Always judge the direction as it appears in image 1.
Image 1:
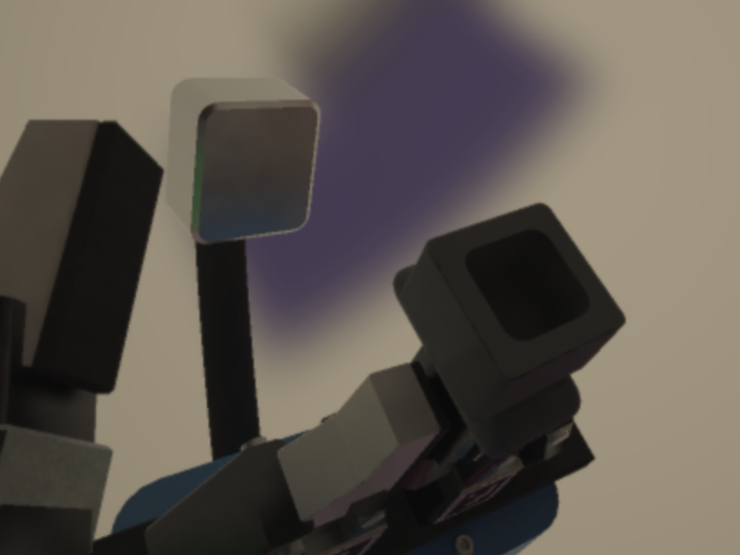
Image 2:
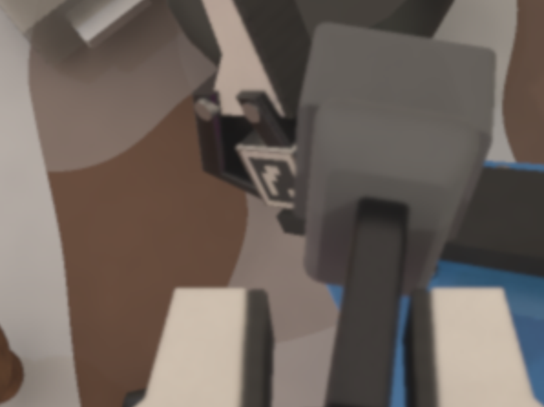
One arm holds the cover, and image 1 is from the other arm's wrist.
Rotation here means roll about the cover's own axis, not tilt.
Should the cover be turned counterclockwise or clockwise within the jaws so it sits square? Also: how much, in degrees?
clockwise, 4.4 degrees
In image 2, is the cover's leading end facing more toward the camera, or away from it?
away
